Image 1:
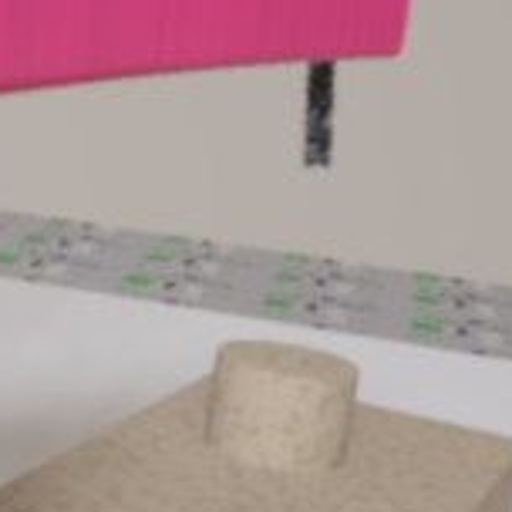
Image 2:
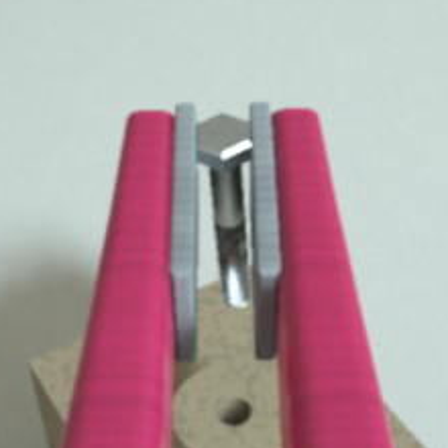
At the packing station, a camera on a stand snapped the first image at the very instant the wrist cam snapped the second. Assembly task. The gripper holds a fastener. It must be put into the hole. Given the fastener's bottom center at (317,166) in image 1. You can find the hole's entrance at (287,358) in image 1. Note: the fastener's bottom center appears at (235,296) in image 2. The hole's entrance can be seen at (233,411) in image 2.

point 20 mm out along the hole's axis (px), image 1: (310,215)
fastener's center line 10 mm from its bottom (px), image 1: (320,91)
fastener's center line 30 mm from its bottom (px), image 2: (222,135)
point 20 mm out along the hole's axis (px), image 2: (233,326)
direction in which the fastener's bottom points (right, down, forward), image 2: [0.07, 0.73, 0.68]
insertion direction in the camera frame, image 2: [0.02, 0.80, 0.60]
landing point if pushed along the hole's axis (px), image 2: (235,414)
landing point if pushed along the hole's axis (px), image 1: (286,359)
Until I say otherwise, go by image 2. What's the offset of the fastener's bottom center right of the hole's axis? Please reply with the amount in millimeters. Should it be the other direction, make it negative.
0
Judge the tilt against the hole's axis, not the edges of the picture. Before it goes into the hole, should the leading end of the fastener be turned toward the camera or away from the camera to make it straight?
toward
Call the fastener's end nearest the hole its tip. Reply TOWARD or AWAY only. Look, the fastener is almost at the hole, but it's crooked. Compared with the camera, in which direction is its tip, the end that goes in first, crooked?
AWAY
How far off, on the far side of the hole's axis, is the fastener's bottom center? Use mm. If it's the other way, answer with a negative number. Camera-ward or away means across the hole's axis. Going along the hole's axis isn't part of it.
0
